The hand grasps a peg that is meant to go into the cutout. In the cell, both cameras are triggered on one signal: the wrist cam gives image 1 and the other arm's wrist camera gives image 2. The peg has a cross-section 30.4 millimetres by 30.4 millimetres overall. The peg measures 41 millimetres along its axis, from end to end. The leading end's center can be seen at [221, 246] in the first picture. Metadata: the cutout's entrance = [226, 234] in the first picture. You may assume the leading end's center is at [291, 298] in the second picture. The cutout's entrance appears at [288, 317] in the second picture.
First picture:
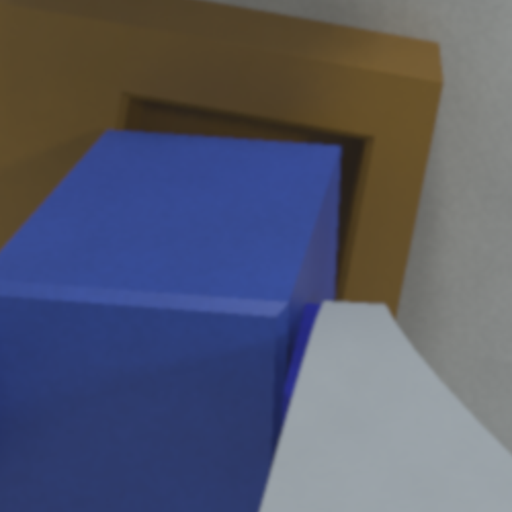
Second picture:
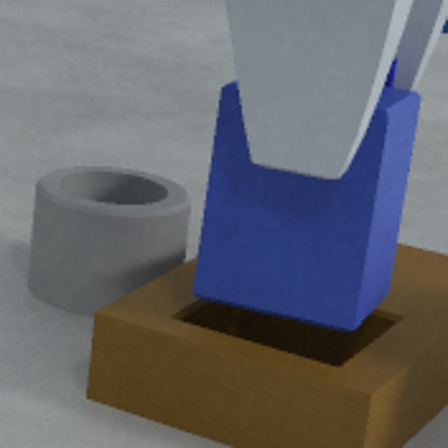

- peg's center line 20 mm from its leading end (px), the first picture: [182, 327]
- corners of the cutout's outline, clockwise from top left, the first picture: [127, 100], [366, 142], [323, 364], [89, 325]
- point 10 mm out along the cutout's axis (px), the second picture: [295, 267]
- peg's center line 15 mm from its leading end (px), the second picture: [303, 222]
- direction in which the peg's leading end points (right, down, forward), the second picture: [-0.10, 0.97, 0.22]
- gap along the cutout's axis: 4 mm
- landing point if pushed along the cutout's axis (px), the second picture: [289, 317]
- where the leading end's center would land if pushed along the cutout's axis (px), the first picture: [226, 233]
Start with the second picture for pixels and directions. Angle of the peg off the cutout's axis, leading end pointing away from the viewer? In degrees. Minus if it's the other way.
-4
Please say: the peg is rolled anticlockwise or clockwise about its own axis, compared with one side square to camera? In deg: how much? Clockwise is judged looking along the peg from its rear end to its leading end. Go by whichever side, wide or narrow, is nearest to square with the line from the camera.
clockwise, 12°
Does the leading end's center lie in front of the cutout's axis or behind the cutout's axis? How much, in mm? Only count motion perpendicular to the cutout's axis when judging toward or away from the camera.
0 mm
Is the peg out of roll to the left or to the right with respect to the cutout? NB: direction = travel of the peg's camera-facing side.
right
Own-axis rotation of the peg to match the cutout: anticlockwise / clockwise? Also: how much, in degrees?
clockwise, 8°
